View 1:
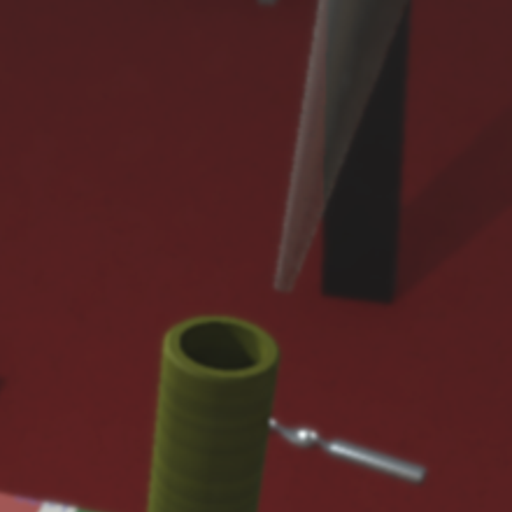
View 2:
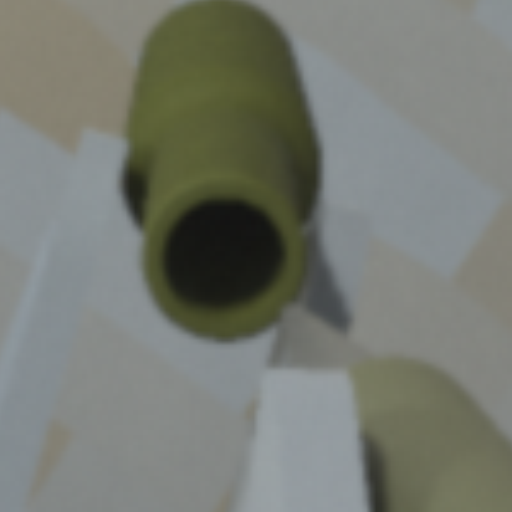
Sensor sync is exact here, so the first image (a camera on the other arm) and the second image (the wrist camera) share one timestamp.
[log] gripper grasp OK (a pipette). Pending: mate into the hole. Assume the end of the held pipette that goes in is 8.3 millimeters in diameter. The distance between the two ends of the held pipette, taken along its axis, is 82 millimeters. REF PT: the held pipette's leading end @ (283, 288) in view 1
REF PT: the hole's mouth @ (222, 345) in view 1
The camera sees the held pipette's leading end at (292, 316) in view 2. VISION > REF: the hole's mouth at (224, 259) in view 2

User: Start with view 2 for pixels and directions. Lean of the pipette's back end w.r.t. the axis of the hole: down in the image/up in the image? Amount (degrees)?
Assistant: 1° down

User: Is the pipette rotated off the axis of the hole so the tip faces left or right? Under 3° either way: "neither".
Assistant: left

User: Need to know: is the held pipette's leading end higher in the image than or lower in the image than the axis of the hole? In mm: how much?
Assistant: 2.4 mm lower
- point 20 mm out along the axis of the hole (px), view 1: (243, 169)
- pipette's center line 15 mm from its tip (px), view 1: (321, 150)
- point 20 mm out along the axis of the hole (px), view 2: (226, 316)
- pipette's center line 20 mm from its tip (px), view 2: (341, 386)
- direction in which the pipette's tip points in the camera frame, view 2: [-0.10, 0.02, 0.99]
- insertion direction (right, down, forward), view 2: [0.02, 0.03, 1.00]
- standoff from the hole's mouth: 7.7 mm
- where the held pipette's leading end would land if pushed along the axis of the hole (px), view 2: (289, 294)
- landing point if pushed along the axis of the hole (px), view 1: (273, 352)

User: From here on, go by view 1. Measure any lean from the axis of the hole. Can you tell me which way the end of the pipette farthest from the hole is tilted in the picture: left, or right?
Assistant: Right

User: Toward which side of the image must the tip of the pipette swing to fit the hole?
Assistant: Right
